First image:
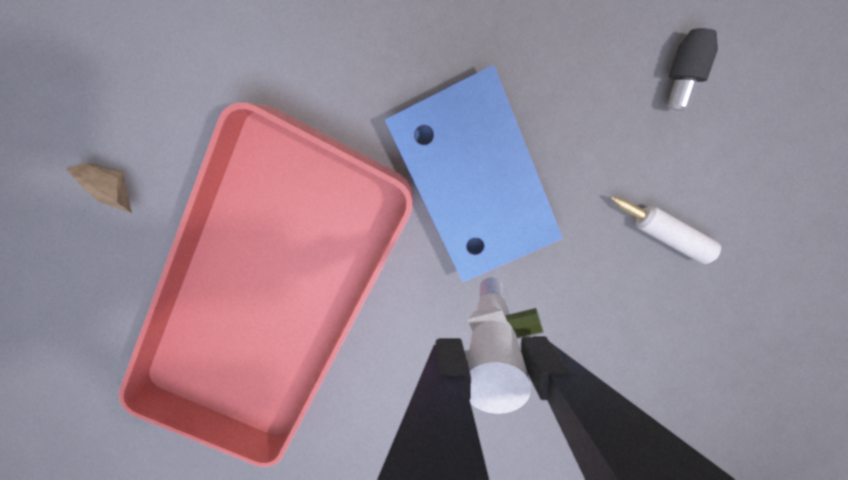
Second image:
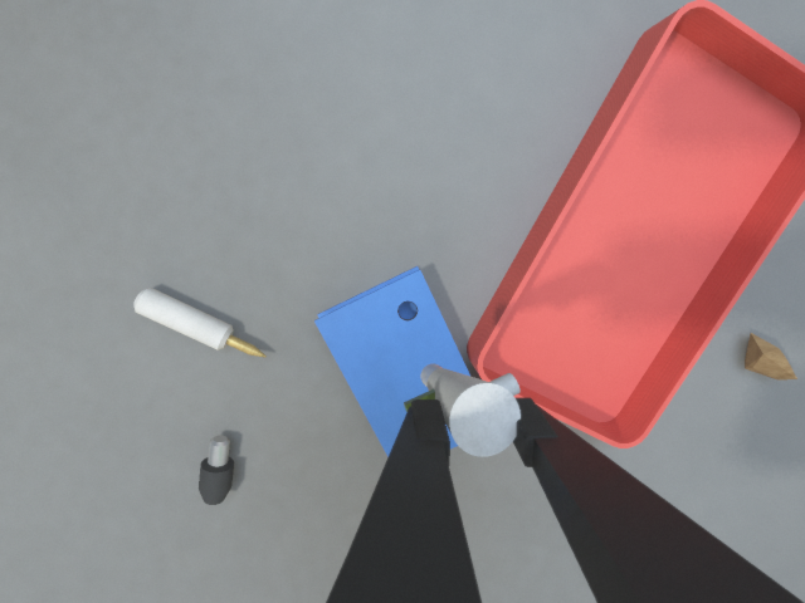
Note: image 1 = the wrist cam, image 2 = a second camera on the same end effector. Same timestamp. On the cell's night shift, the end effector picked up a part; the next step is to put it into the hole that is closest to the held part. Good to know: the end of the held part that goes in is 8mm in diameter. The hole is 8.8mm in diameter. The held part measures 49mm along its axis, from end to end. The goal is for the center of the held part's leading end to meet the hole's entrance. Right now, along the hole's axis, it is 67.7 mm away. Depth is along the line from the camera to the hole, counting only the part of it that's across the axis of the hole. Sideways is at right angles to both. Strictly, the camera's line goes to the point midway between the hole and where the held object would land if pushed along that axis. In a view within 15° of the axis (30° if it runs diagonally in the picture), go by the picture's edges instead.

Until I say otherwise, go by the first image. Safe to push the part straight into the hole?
No. Swing the part's rear end 10° right and 6° towards the camera, pivoting on its leading end. Shift the part 7 mm away from the camera. Then slide it straight in.
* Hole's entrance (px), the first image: (475, 246)
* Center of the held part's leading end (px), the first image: (491, 285)
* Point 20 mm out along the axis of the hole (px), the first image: (480, 258)
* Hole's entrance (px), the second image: (407, 310)
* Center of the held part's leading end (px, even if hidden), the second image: (431, 374)
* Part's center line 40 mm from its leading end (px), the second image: (472, 408)
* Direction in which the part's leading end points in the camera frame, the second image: [-0.17, -0.04, 0.99]
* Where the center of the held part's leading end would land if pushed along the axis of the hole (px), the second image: (413, 323)
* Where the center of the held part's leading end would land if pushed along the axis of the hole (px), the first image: (470, 235)

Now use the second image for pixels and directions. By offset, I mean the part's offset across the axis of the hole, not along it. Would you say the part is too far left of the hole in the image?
No

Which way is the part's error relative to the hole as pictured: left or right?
Right
